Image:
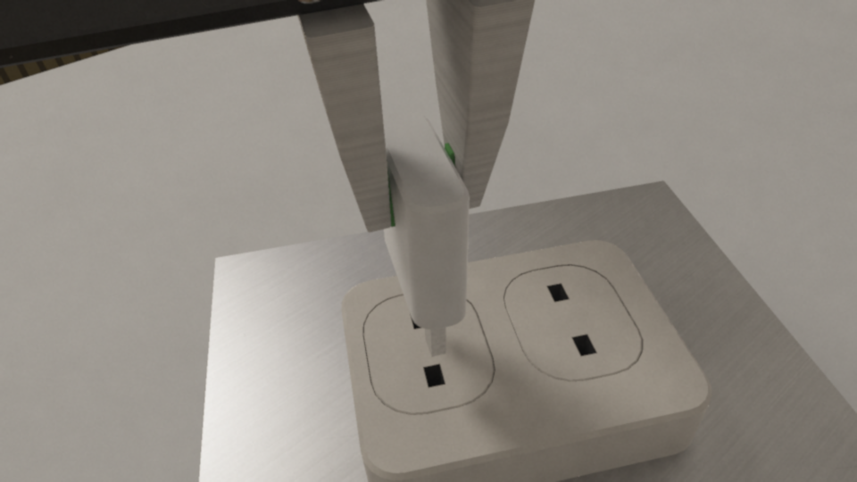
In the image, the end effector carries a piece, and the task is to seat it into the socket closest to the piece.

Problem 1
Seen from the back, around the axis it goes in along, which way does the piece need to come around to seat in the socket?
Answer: Clockwise

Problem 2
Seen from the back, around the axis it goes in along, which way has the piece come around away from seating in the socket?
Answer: Counterclockwise

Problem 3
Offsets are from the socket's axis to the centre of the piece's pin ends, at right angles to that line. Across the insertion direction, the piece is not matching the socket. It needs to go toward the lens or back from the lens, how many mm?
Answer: Back from the lens, 2 mm.

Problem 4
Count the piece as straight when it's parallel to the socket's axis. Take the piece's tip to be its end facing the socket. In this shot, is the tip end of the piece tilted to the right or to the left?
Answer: It's tilted to the left.
